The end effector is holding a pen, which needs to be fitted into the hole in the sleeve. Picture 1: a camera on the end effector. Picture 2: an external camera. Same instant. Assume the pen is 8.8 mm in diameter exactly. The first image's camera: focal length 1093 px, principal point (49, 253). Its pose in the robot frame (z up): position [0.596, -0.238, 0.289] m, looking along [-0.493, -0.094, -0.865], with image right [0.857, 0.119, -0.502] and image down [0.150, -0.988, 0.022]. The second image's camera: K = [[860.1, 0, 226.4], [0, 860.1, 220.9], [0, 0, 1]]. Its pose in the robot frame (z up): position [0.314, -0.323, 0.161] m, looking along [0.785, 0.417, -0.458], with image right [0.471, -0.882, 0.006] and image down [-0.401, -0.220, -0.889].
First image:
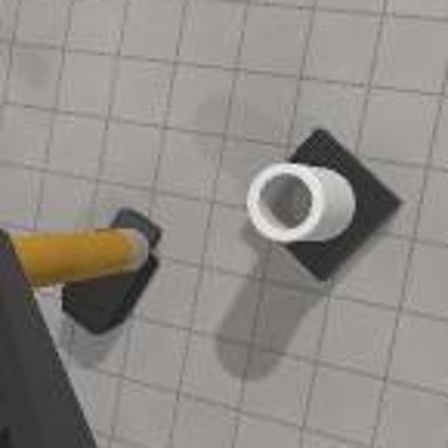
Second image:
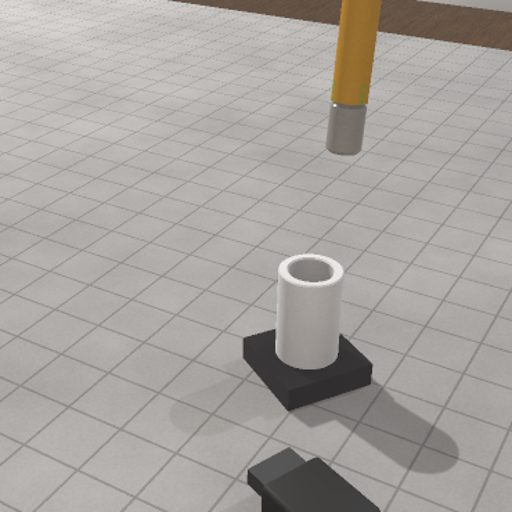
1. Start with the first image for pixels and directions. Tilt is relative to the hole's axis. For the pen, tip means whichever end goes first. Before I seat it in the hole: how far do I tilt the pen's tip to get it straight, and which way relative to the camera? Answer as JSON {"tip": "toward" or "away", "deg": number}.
{"tip": "toward", "deg": 9}
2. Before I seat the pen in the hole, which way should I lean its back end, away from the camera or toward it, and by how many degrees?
Away from the camera, by 9 degrees.
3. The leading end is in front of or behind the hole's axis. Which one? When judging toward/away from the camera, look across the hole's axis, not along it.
Behind
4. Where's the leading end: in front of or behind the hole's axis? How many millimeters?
18.5 mm behind
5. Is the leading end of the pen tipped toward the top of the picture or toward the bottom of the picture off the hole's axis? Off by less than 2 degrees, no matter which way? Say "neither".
neither
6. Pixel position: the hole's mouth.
(284, 202)
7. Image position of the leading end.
(130, 249)
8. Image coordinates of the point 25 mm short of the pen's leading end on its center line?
(92, 254)
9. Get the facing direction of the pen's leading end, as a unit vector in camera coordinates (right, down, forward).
[0.36, -0.04, 0.93]
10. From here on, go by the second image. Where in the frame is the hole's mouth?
(311, 269)
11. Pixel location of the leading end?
(342, 152)
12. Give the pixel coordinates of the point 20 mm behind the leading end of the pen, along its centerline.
(353, 69)
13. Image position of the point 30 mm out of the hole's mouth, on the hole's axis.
(317, 173)
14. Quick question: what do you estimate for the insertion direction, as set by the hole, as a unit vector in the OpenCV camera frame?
[-0.01, 0.89, 0.46]
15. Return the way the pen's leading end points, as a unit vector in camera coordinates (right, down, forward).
[-0.08, 0.94, 0.33]
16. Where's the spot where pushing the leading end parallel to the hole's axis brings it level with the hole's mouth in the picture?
(331, 309)
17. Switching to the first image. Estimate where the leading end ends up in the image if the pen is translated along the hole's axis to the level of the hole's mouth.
(210, 245)
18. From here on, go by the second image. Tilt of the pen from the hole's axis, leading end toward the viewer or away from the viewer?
Toward
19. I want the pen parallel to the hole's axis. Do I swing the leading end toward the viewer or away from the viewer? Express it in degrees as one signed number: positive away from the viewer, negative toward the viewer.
9
